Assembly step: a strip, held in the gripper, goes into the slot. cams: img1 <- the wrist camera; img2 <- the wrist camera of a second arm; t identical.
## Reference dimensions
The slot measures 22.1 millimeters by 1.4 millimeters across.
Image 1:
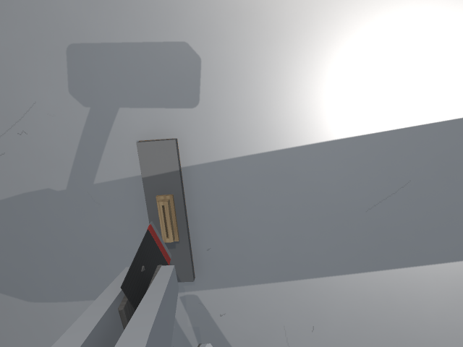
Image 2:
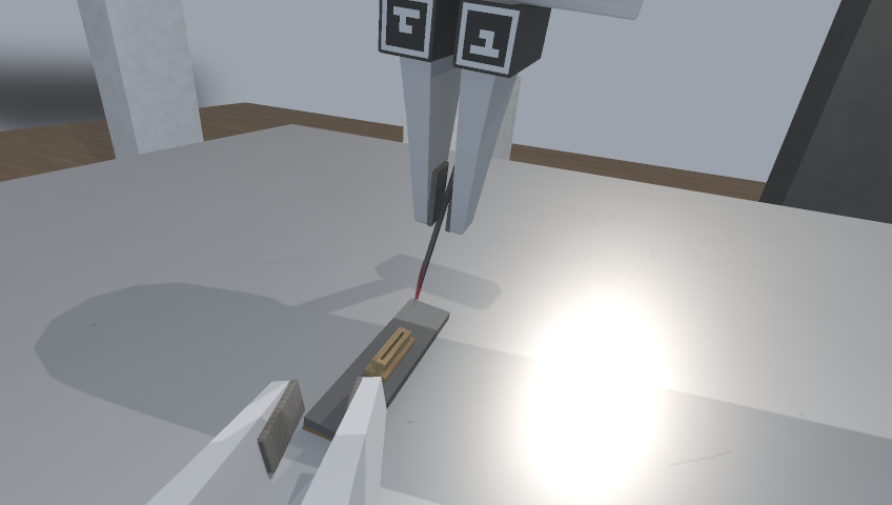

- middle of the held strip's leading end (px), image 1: x=161, y=238
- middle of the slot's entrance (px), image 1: x=165, y=222
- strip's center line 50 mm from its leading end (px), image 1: x=141, y=298
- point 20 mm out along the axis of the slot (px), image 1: x=155, y=237
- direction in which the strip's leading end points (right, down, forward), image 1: [-0.07, -0.23, 0.97]
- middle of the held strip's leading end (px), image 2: x=416, y=291
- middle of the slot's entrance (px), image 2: x=392, y=344
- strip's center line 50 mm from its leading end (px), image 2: x=450, y=187
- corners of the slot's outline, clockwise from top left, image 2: x=402, y=331, x=404, y=332, x=382, y=359, x=379, y=358
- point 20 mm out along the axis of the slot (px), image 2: x=397, y=309
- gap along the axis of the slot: 2.99 cm
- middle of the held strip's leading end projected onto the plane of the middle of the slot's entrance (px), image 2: x=408, y=345
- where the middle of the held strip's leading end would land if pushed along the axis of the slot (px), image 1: x=174, y=216
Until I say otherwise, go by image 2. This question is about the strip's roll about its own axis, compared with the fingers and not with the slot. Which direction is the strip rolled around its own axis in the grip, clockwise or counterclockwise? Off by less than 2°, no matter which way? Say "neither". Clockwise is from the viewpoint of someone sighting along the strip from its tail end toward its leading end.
counterclockwise
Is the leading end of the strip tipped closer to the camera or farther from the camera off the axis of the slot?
farther
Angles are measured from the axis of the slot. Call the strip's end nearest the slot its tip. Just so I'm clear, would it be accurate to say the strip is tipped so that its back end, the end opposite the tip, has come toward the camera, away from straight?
Yes
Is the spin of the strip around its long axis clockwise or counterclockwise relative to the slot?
counterclockwise
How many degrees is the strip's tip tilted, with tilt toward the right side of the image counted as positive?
-7.2°
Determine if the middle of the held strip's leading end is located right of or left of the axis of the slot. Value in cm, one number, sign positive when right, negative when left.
0.71
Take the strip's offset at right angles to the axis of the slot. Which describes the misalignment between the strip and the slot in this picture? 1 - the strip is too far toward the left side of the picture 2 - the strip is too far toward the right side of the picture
2
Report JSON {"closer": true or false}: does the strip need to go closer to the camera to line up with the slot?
{"closer": true}
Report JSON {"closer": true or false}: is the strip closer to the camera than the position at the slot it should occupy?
{"closer": false}
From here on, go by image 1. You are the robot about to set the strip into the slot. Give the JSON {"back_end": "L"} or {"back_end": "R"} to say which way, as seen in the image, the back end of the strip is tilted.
{"back_end": "R"}
